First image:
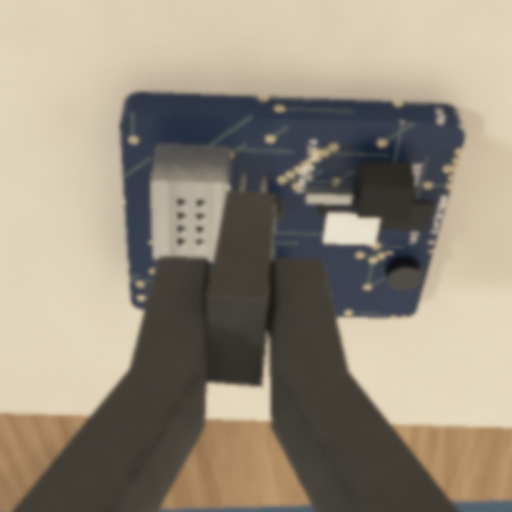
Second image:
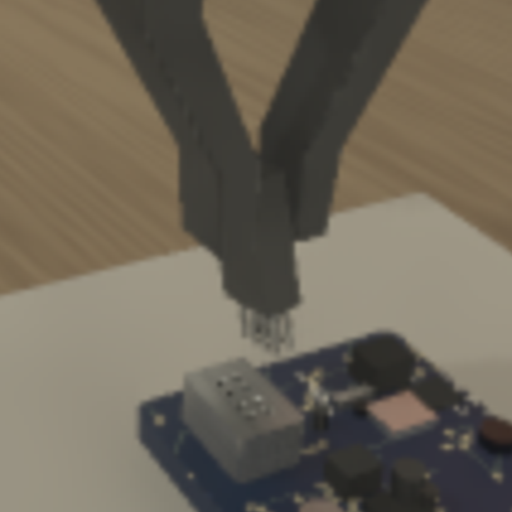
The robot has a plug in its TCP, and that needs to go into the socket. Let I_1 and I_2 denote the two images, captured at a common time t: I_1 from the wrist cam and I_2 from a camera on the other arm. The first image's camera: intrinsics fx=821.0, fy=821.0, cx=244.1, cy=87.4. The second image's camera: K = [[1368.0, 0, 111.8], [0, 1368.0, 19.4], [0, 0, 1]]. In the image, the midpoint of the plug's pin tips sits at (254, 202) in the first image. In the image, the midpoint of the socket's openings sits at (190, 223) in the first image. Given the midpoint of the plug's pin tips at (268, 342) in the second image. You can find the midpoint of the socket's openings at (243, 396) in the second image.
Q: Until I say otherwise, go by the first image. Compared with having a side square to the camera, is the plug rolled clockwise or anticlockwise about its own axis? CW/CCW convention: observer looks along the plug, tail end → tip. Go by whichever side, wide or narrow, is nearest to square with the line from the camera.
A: Anticlockwise
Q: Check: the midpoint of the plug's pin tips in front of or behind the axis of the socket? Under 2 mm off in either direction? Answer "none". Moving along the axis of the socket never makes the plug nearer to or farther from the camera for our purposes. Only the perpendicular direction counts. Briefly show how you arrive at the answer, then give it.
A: The first image: tip at (254, 202), socket at (190, 223)
The second image: tip at (268, 342), socket at (243, 396)
Let g be the gap along the axis, d the offset away from the first image's camera, and s the offset to the right in the first image
s ≈ 11.3 mm
In the first image it looks -4.3 mm out along the axis: 0.73 g + 0.68 d - 0.03 s = -4.3
In the second image it looks 10.6 mm out along the axis: 0.8 g - 0.48 d + 0.35 s = 10.6
Solving: g = 2.9 mm, d = -9.0 mm
Answer: In front
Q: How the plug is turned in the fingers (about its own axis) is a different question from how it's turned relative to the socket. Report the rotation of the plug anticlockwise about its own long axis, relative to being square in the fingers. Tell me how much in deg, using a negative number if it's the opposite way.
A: -1
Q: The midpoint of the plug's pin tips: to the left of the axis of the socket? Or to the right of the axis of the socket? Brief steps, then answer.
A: Tip at (254, 202), socket at (190, 223)
Gap along the axis ≈ 2.9 mm
Pushed straight in, it lands at (254, 190)
Its miss has a component of 62.6 px to the right
Scale that way ≈ 5.52 px/mm
Offset = 62.6 / 5.52 = 11.3 mm
Answer: Right
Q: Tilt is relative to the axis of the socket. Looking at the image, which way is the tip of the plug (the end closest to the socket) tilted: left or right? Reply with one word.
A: right
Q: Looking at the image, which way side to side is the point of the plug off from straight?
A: Right
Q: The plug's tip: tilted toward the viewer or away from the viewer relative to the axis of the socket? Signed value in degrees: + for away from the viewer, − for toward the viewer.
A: 14
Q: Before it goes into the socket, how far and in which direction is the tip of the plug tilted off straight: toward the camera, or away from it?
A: 14° away from the camera
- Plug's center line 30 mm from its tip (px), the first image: (239, 312)
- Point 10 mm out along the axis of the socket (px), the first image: (187, 265)
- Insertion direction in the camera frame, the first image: [0.00, -0.61, 0.79]
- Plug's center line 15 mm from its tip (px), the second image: (258, 271)
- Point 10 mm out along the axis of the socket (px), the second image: (247, 351)
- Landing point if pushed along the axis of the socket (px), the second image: (267, 355)
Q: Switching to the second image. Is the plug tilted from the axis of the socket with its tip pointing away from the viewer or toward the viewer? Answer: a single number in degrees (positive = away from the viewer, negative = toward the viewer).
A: -9
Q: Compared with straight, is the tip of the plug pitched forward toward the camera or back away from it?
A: The tip is pitched forward toward the camera.
